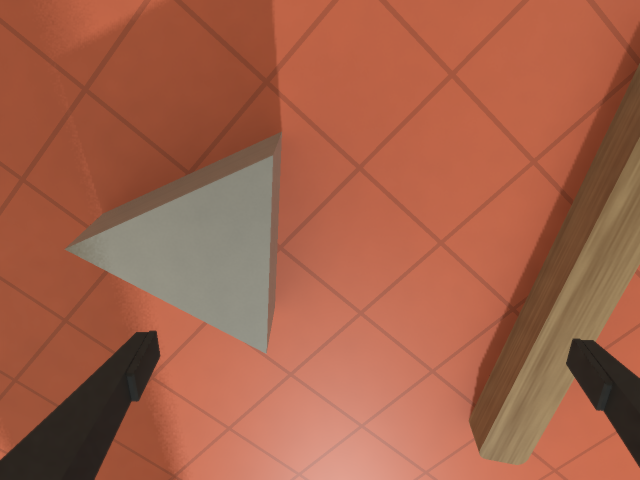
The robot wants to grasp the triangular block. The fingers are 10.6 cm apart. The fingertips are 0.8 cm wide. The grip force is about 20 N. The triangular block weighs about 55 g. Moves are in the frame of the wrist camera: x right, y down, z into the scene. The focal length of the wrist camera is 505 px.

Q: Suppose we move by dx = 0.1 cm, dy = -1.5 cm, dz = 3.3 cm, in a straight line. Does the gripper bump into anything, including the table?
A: Yes
